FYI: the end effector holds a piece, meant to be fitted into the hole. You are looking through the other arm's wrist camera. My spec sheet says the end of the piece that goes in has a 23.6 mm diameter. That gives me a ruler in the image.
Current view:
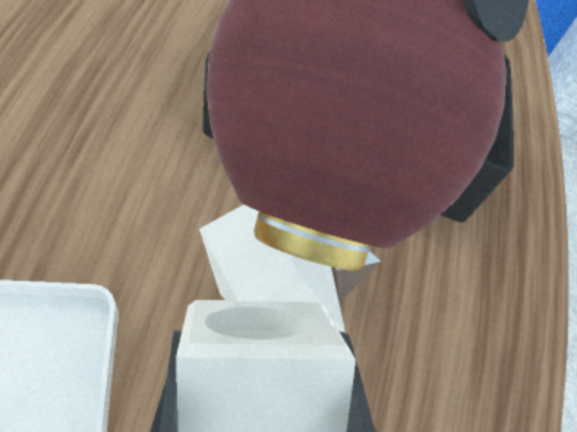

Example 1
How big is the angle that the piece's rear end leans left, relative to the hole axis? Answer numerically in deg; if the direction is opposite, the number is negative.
-13
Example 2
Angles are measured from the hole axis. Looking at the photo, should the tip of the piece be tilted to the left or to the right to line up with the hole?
To the right.
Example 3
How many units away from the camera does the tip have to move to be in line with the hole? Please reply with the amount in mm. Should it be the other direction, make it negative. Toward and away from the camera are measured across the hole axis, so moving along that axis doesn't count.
14.9
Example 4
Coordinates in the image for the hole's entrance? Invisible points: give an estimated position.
[255, 321]
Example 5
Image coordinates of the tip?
[307, 250]
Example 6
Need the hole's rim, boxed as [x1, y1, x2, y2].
[204, 306, 306, 339]
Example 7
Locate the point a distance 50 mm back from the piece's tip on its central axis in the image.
[373, 18]
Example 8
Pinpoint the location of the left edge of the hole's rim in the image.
[204, 319]
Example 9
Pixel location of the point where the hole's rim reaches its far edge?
[257, 307]
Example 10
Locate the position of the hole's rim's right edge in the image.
[306, 324]
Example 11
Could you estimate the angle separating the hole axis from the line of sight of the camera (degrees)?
72°
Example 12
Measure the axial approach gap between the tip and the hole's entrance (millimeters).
20.7 mm
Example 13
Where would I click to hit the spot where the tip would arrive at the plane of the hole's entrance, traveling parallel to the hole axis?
[301, 346]
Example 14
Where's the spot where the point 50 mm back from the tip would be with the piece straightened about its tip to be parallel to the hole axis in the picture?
[314, 7]
